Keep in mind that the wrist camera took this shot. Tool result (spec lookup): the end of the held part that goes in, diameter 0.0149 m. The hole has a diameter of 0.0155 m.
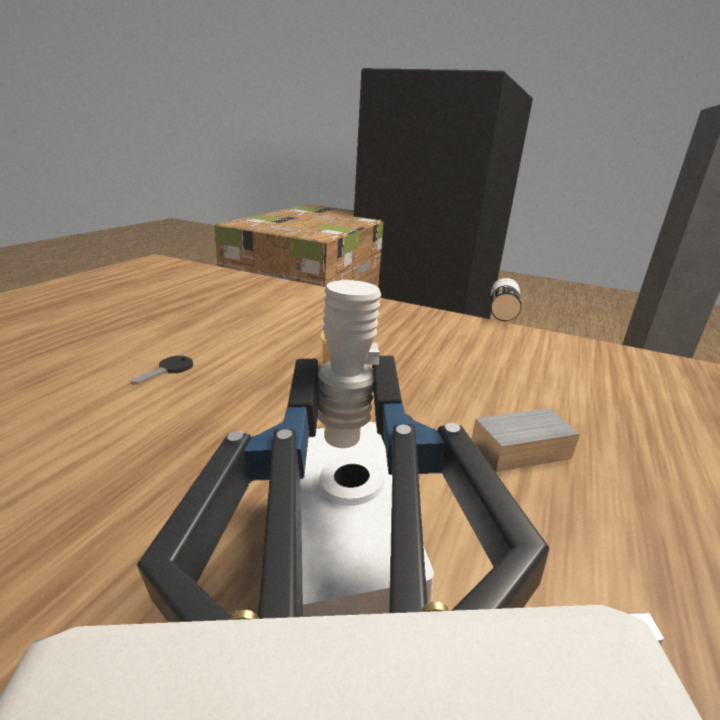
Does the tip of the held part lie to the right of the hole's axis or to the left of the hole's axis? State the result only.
Left
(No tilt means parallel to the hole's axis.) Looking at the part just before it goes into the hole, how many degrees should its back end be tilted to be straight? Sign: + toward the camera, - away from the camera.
+2°
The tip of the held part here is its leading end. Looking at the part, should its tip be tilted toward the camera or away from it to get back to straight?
away
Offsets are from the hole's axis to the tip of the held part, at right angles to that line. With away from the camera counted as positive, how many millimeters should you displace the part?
-2 mm
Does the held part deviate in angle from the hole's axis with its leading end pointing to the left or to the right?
Left
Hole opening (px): (351, 475)
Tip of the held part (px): (341, 438)
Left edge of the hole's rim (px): (333, 476)
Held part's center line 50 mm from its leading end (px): (350, 324)
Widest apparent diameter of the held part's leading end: 34 px
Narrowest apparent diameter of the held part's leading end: 19 px
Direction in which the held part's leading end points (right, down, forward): [-0.08, 0.91, 0.41]
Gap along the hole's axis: 18 mm
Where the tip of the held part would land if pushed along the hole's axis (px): (343, 472)
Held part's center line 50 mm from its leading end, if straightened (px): (335, 326)
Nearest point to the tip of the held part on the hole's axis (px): (350, 441)
